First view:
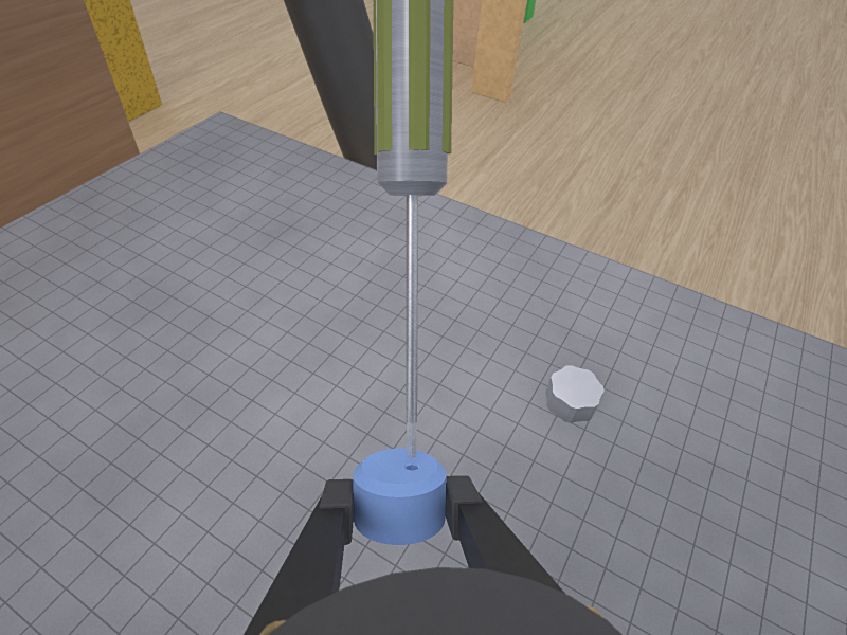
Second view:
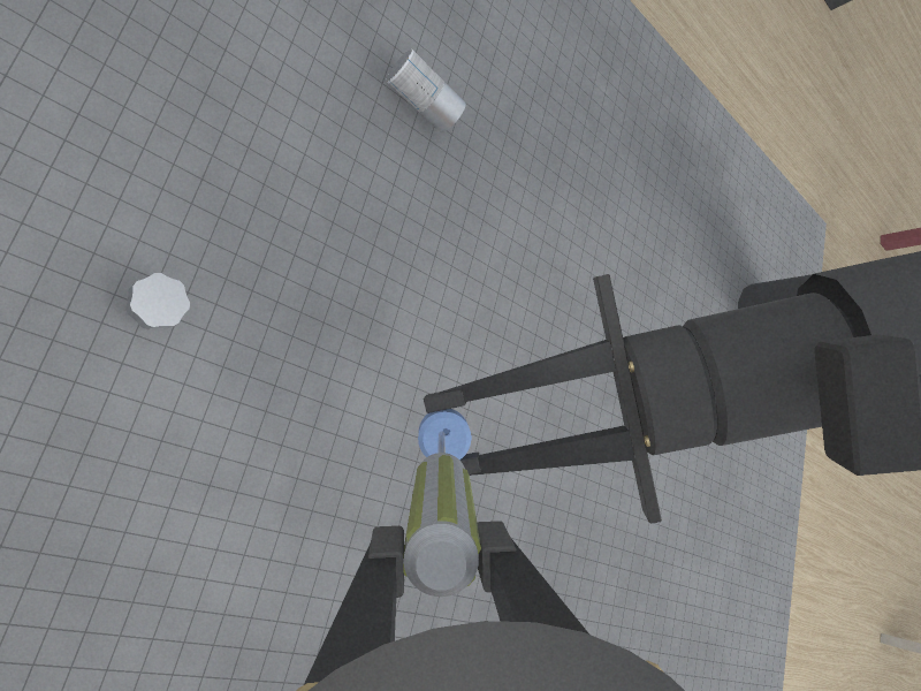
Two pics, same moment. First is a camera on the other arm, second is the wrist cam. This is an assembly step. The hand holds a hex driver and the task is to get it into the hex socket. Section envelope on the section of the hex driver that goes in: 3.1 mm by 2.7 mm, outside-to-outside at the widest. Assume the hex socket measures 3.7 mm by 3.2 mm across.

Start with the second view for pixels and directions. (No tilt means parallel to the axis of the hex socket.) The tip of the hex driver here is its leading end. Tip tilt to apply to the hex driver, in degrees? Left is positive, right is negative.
+2°

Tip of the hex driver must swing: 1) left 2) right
1

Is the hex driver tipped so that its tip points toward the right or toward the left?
Its tip points toward the right.

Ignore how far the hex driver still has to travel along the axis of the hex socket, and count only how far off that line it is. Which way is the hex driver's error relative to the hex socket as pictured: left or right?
Left

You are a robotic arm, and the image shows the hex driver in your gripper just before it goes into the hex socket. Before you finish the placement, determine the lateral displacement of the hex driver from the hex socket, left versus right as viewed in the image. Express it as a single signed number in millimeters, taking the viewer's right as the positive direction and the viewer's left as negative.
-2.1 mm
